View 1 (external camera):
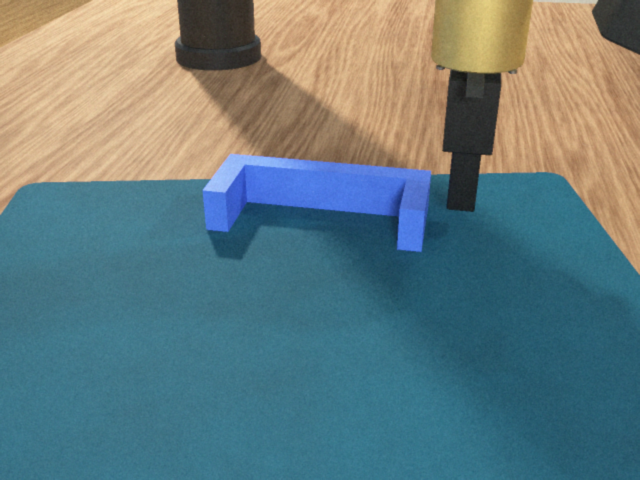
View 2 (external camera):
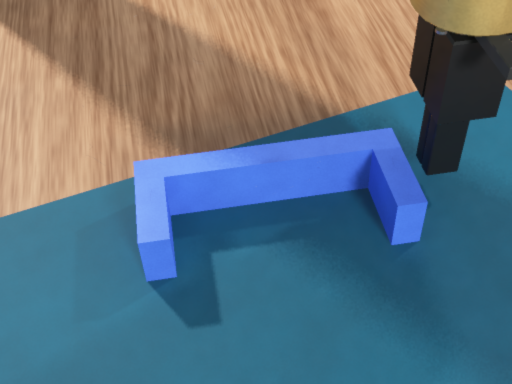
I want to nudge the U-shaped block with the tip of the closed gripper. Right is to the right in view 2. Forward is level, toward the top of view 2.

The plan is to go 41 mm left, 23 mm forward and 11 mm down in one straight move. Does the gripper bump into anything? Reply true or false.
true
